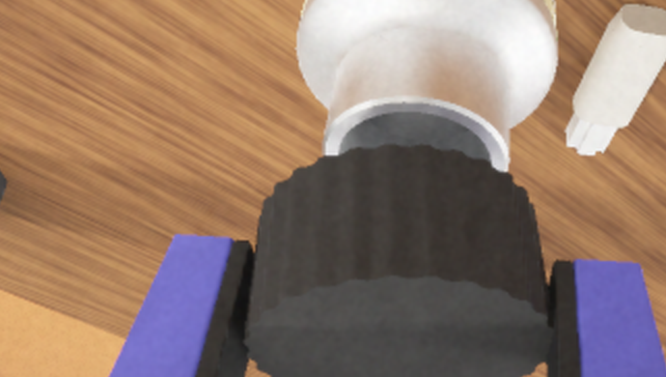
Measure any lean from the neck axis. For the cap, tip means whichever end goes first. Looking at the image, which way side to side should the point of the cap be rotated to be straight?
Right
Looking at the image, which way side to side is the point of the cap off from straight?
Left
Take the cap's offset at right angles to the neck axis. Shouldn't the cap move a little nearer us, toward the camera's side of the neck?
No
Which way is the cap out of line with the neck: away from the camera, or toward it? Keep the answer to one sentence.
It is out of line toward the camera.
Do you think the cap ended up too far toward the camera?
Yes
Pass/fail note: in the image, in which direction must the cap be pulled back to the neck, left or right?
Right
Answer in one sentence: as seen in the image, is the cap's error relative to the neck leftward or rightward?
Its error is leftward.
